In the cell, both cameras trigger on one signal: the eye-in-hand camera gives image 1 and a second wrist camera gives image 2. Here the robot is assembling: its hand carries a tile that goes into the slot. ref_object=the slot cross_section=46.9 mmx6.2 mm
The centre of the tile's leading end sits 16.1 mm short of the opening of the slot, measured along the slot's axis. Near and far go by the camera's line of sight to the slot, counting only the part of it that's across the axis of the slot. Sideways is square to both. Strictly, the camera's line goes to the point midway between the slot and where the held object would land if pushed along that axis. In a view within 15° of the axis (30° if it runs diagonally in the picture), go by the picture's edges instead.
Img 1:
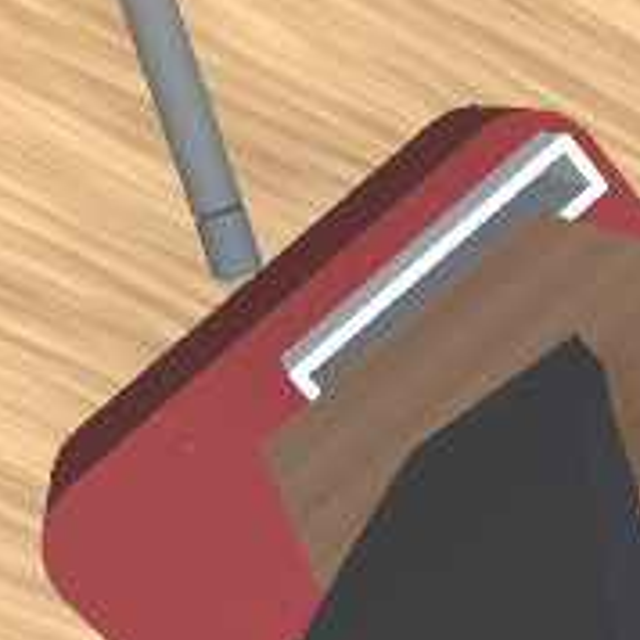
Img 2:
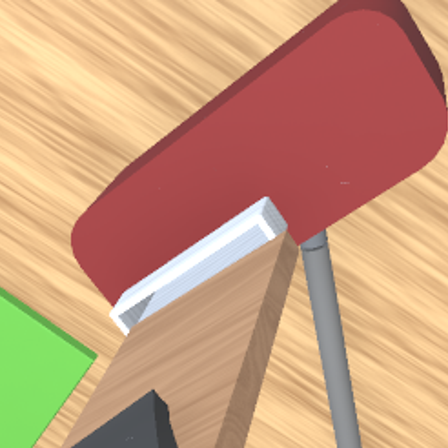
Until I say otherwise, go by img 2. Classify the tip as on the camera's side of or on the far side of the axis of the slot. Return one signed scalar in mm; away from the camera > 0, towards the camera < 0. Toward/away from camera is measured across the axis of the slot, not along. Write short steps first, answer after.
Img 2: tip at (211, 289), slot at (190, 281)
Img 1: tip at (412, 341), slot at (450, 279)
Let g be the gap along the axis, d the offset away from img 2's camera, and s the offset to the right in img 2
s ≈ 5.5 mm
In img 2 it looks -0.5 mm out along the axis: 0.45 g + 0.89 d - 0.02 s = -0.5
In img 1 it looks 9.3 mm across the axis (down is positive): -0.99 d + 0.16 s = 9.3
Solving: g = 16.0 mm, d = -8.5 mm
Final answer: -8.5
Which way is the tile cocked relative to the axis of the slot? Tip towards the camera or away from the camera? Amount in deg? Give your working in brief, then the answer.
If it were straight, the tile would be seen about 27° from end-on
It's seen about 27° from end-on
Its tail end leans 27 - 27 = 0°
Final answer: 0°
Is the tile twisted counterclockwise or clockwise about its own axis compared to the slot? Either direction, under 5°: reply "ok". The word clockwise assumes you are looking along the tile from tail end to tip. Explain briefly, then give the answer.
Across its tip, its midline runs from (204, 280) to (217, 298)
Matched to the slot, that would run from (204, 280) to (218, 298)
So it's rolled about 1° clockwise
Final answer: ok
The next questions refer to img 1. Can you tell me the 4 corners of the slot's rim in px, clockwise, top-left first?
(306, 375), (564, 150), (591, 185), (336, 408)
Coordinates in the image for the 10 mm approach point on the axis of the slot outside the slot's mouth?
(465, 287)
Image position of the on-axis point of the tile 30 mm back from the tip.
(459, 382)
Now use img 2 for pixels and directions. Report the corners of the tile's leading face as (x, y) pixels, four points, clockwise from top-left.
(132, 326), (286, 229), (300, 249), (145, 343)
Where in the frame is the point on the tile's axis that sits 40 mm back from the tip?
(173, 372)
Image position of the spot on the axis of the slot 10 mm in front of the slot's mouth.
(182, 297)
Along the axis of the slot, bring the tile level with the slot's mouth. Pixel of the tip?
(223, 263)
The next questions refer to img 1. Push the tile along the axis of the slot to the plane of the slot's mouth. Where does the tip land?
(391, 324)
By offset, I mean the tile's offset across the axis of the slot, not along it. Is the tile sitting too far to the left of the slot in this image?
Yes
